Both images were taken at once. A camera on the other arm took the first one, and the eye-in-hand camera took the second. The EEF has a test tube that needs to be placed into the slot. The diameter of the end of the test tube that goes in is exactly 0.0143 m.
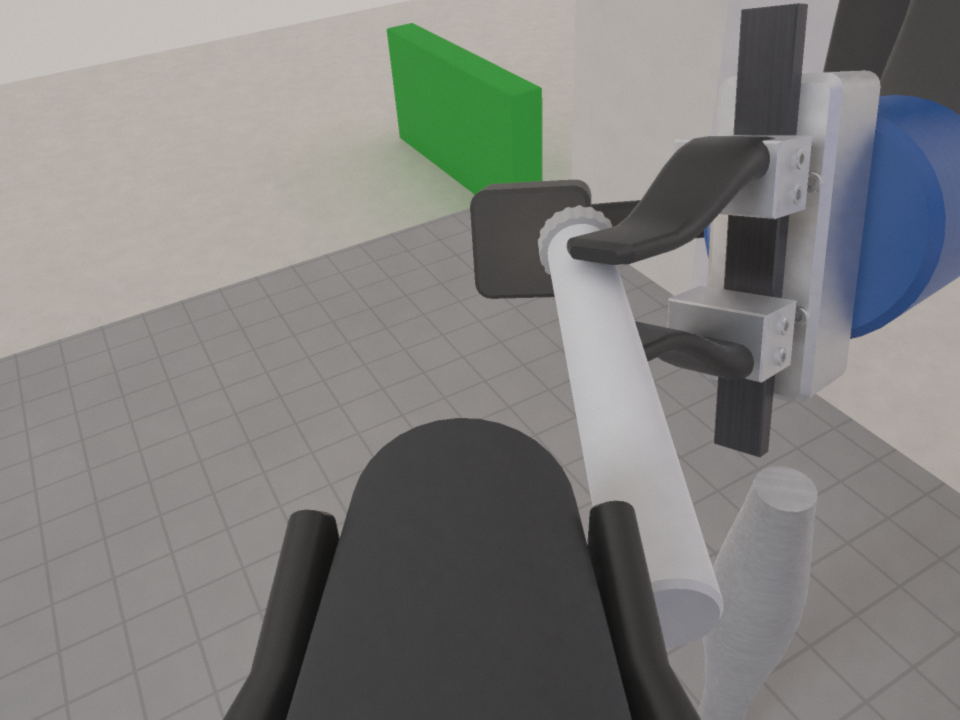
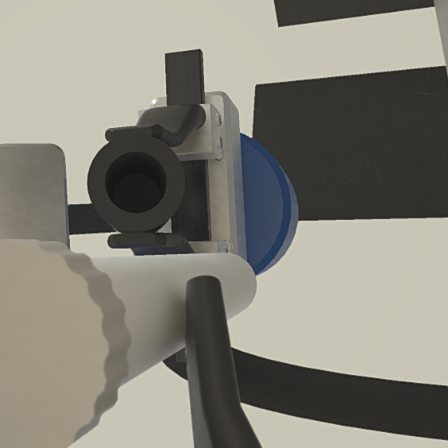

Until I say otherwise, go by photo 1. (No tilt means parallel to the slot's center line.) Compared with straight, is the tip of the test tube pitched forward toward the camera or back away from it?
The tip is pitched back away from the camera.

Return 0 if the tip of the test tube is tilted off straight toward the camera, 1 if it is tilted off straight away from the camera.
1

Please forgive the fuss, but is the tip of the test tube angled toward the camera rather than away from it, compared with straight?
No

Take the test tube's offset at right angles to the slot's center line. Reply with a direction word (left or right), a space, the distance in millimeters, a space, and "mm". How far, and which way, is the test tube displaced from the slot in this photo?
right 21.5 mm

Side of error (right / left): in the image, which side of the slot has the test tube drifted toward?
Right

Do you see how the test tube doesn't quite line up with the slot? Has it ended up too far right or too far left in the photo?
It's ended up too far right.

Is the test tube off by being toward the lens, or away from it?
Away from the lens, 24.8 mm.
